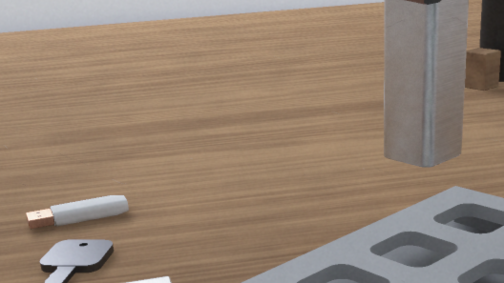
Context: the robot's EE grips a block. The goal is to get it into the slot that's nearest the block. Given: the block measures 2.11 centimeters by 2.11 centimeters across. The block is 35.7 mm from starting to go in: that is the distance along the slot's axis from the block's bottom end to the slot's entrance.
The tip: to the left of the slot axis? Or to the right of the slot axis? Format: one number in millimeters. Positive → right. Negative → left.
2

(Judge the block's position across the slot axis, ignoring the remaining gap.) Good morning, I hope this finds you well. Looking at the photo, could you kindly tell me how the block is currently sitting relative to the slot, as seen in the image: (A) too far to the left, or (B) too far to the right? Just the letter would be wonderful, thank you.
B

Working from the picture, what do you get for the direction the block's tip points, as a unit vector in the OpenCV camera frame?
[0.05, 0.91, 0.42]

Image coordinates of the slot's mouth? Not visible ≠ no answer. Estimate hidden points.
(413,248)

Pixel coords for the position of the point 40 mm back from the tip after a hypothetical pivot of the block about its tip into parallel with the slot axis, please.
(425,38)

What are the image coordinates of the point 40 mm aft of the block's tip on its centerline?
(425,38)

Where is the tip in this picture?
(422,155)

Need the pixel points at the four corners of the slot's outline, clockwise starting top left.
(363,250), (407,228), (464,246), (420,270)

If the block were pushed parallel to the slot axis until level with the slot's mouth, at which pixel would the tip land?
(420,248)

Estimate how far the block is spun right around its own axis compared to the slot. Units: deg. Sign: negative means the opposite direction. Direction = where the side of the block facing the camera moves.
0
